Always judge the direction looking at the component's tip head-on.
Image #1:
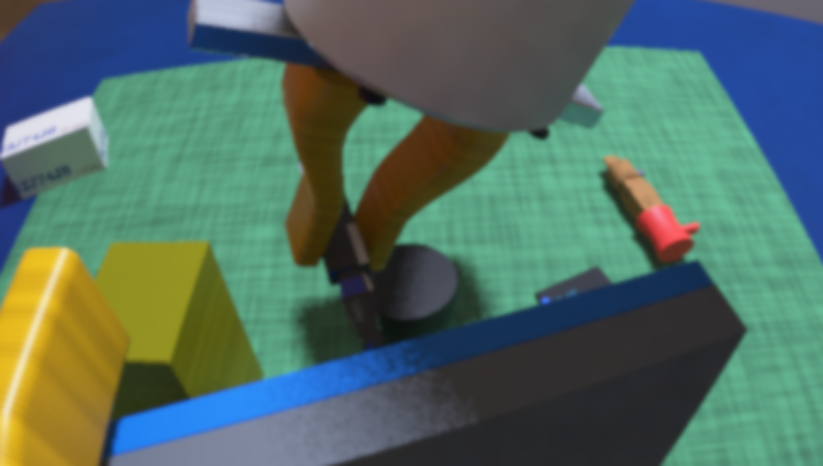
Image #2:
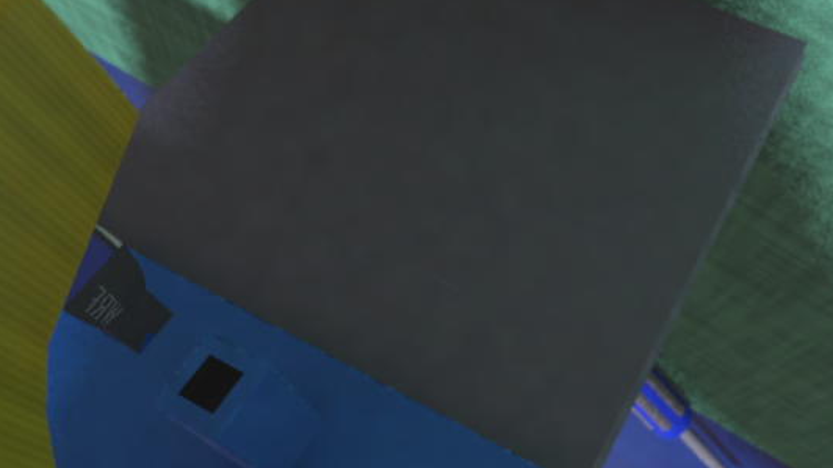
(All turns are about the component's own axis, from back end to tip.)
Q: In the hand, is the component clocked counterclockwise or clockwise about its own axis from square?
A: Counterclockwise

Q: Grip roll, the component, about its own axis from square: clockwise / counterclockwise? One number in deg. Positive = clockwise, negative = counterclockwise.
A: -26
